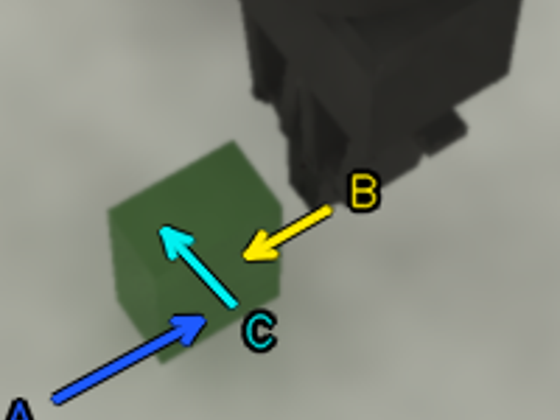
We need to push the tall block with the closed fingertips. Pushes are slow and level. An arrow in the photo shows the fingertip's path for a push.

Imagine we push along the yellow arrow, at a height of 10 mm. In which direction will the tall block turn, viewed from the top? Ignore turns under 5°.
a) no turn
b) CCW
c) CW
a
